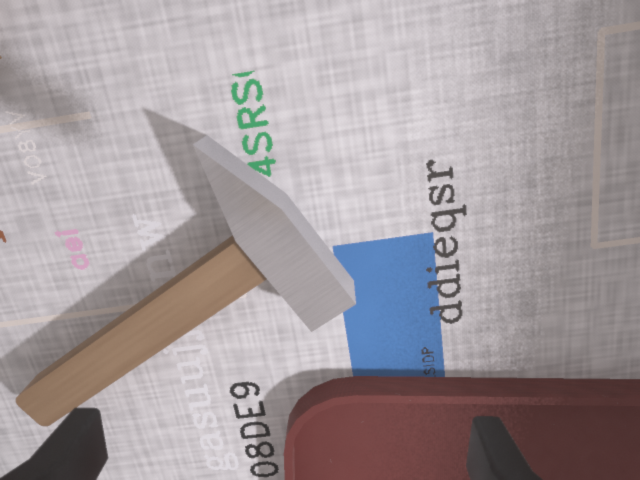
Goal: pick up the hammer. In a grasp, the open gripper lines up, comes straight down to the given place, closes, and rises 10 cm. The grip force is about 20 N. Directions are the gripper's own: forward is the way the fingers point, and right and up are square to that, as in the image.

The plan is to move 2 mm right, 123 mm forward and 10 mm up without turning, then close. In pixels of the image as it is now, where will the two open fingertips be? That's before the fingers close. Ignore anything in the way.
(214, 233) and (409, 236)

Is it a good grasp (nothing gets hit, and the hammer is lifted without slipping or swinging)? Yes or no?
Yes
